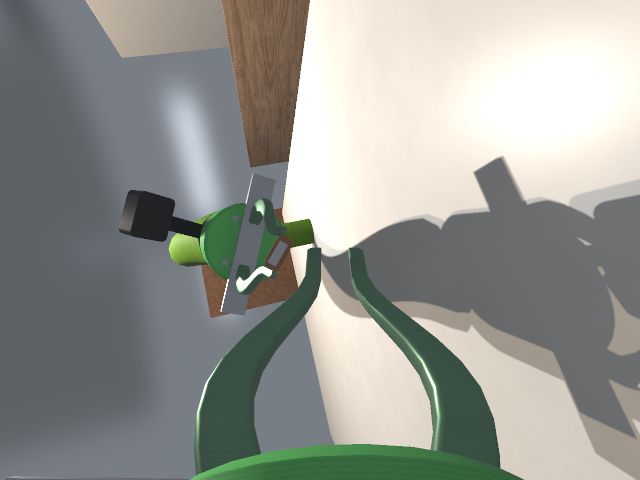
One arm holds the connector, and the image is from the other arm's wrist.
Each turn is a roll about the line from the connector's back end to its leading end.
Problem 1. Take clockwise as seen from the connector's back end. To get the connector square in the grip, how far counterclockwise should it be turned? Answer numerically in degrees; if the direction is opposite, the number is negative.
-17.0

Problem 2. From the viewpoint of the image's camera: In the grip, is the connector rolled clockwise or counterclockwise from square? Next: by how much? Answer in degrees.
Clockwise, 17.0°

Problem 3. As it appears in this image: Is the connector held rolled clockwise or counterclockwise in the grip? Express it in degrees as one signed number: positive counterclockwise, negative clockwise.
-17.0

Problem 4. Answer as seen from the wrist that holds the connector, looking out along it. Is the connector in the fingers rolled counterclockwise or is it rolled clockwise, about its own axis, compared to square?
Counterclockwise
